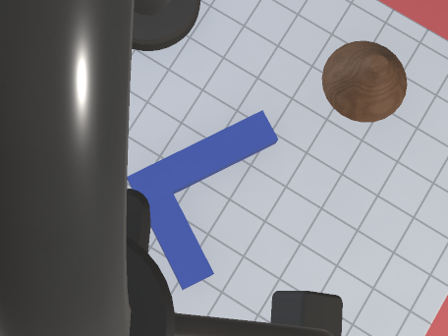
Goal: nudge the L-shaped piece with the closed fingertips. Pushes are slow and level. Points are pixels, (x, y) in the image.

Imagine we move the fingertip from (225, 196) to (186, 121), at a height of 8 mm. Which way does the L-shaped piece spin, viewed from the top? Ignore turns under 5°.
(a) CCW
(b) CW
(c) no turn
a

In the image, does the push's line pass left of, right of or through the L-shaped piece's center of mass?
Right of it

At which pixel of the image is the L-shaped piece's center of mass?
(193, 189)

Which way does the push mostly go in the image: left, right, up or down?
up
